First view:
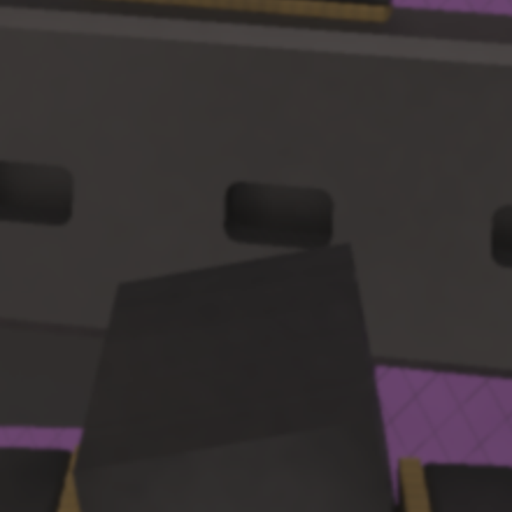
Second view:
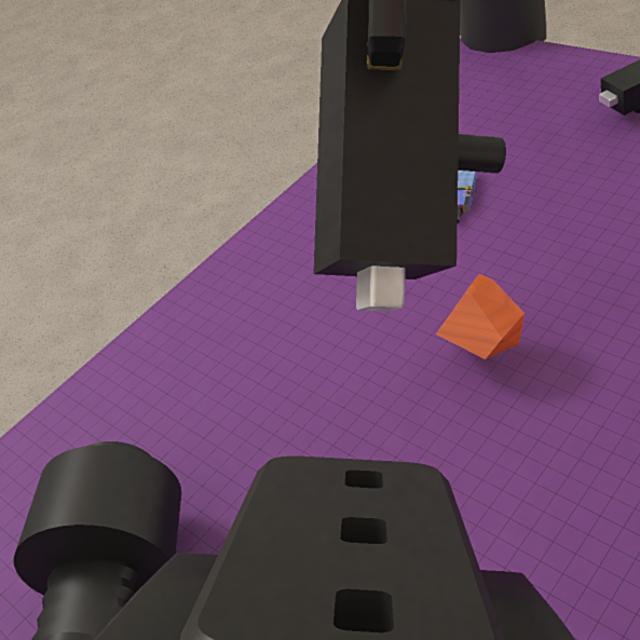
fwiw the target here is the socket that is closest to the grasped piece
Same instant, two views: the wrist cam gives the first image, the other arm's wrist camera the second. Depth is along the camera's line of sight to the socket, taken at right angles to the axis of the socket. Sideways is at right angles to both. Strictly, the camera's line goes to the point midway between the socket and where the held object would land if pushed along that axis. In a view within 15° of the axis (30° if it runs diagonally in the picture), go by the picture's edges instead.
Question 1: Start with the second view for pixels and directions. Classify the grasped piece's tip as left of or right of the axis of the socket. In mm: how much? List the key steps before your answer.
Leading end at (379, 308), socket at (363, 530)
Gap along the axis ≈ 29.0 mm
Pushed straight in, it lands at (368, 525)
Its miss has a component of 4.9 px right
Scale that way ≈ 7.55 px/mm
Offset = 4.9 / 7.55 = 0.6 mm
Final answer: 0.6 mm right
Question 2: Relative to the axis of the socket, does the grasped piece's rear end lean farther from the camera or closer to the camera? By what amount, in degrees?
8° farther
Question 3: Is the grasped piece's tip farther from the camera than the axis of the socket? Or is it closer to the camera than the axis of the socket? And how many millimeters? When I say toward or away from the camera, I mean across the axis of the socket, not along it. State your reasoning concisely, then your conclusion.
The second view: leading end at (379, 308), socket at (363, 530)
The first view: leading end at (252, 333), socket at (278, 215)
Let g be the gap along the axis, d the offset away from the second view's camera, and s the offset to the right in the second view
s ≈ 0.6 mm
In the second view it looks 28.3 mm out along the axis: 0.95 g + 0.31 d = 28.3
In the first view it looks 2.1 mm across the axis (right is positive): 0.93 d + 0.36 s = 2.1
Solving: g = 29.1 mm, d = 2.0 mm
Final answer: 2.0 mm farther
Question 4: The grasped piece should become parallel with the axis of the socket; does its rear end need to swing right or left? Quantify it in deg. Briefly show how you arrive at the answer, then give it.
Leading end at (379, 308)
30 mm back along its center line: (385, 91)
If it were straight, that would be at (390, 83)
The difference has a component of 5.3 px left
At about 7.39 px/mm, that's 5.3 / 7.39 = 0.7 mm
Its rear end leans asin(0.7 / 30) = 1° that way, so its leading end points right
Final answer: 1° right
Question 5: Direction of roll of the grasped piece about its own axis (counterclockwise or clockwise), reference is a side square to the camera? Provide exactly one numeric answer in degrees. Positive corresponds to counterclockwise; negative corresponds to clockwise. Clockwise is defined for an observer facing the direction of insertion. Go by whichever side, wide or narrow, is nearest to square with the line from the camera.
14
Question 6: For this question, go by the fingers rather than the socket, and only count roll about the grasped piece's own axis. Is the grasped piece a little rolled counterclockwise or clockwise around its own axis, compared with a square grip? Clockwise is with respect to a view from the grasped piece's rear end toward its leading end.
Counterclockwise
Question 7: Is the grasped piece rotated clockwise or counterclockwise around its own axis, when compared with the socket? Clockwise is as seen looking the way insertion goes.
Counterclockwise
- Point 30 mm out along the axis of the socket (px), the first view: (226, 326)
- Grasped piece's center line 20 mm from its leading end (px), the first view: (249, 431)
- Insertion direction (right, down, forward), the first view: [0.16, -0.07, 0.98]
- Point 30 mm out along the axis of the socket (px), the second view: (375, 302)
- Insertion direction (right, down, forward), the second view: [-0.05, 1.00, 0.01]
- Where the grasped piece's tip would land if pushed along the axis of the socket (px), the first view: (299, 224)
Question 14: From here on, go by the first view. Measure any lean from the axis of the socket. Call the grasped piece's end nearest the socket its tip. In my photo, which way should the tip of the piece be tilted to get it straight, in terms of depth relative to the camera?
Toward the camera
